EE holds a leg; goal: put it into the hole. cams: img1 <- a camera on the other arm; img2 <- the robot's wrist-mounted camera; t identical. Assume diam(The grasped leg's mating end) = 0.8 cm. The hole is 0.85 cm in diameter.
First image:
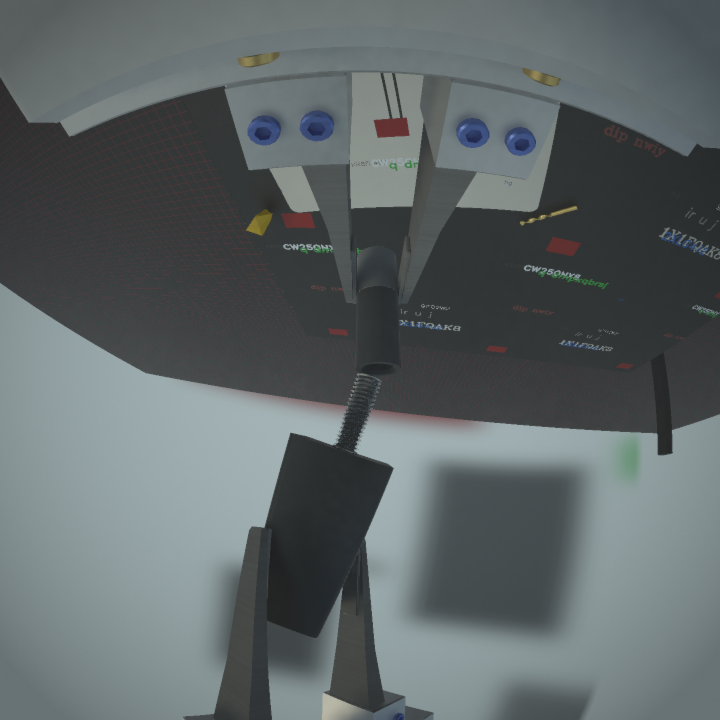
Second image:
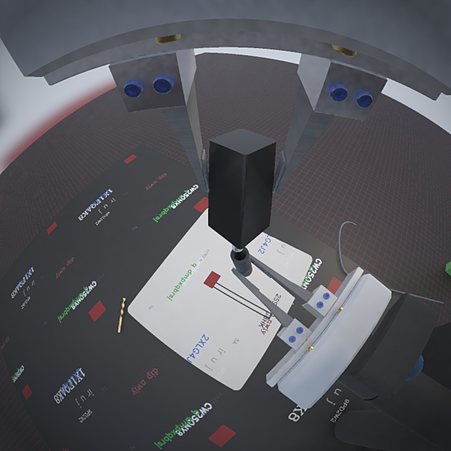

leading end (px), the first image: (369, 377)
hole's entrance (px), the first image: (378, 369)
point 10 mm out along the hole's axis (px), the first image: (378, 403)
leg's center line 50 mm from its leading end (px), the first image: (315, 534)
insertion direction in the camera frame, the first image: [0.01, -0.94, 0.33]
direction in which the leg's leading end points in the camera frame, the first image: [0.32, -0.92, 0.24]
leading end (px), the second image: (237, 247)
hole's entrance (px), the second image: (239, 254)
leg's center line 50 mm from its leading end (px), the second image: (241, 189)
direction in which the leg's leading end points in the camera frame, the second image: [0.01, 0.69, 0.72]
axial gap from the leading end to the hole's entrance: 1.3 mm
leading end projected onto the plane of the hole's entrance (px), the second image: (237, 248)
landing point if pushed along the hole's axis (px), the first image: (369, 373)
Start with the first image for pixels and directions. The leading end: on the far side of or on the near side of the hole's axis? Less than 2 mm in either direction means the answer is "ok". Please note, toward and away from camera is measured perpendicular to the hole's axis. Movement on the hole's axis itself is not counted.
far side
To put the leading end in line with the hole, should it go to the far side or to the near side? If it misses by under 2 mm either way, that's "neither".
near side
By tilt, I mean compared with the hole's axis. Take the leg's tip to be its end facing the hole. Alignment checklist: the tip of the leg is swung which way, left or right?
right
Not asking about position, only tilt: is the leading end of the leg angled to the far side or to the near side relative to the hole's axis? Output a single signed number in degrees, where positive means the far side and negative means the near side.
-4
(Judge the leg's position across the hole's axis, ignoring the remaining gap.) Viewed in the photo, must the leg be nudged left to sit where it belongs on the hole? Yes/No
No
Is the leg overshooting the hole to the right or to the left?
left
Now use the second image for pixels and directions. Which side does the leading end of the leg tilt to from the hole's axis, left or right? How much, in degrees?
left, 13°
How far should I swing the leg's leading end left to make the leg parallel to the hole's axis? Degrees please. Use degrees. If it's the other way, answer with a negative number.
-13
